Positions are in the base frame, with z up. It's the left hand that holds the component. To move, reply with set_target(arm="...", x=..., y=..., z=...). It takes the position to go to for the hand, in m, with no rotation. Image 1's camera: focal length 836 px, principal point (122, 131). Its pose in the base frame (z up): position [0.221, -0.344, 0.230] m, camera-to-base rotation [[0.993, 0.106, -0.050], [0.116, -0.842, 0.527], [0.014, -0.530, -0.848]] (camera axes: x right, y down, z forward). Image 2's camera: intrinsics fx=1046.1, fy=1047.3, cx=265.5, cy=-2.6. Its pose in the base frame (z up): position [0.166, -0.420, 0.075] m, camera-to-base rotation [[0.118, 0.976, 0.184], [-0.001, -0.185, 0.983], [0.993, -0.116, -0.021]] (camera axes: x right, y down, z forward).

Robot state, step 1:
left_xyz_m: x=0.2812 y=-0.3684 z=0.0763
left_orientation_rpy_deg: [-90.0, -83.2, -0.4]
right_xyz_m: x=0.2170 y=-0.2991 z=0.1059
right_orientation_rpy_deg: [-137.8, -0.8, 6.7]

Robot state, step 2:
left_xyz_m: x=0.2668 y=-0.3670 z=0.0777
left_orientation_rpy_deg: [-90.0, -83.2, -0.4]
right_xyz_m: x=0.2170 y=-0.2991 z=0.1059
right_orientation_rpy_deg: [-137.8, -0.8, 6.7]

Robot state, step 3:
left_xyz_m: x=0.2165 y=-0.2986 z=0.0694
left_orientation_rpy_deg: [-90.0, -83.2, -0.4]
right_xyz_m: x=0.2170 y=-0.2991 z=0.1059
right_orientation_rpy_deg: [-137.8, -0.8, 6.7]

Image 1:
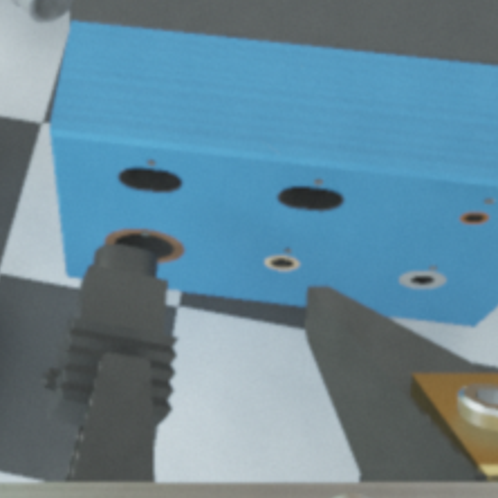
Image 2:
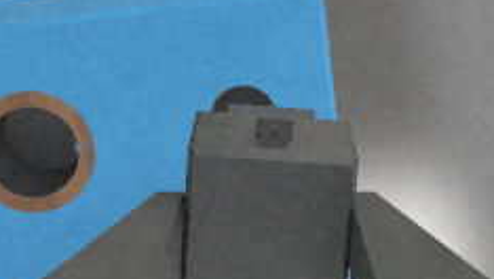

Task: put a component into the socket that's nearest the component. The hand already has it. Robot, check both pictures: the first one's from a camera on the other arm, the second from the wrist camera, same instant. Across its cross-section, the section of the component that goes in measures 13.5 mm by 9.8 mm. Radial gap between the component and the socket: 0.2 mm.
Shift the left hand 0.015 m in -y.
set_target(arm="left", x=0.2165, y=-0.3136, z=0.0694)

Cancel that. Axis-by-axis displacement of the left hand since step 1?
x=-0.0647 y=0.0698 z=-0.0069
